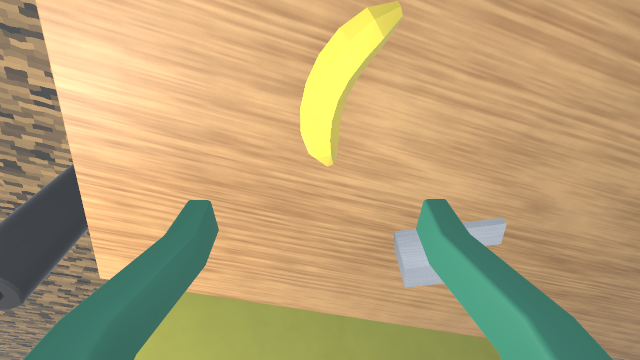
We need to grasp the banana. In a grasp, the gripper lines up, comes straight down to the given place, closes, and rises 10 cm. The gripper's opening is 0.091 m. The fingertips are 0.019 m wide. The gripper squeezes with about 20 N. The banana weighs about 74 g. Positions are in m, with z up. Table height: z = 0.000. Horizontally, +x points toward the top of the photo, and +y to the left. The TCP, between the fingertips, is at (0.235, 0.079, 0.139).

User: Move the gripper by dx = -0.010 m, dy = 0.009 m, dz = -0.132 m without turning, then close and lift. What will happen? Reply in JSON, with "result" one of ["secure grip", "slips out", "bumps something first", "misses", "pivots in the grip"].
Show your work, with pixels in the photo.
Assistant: Open fingertips: (251, 115) and (360, 115)
Their height above the table: 0.007 m
Way in: clear.
The fingers overlap it by 0.022 m from their tips.
Width at the pads: 0.036 m
Once gripped, the pads press on it head-on.
Weight: about 74 g
Center of mass: (334, 92), 0.022 m horizontally from the middle of where it's gripped
The pads can hold that.
Answer: {"result": "secure grip"}
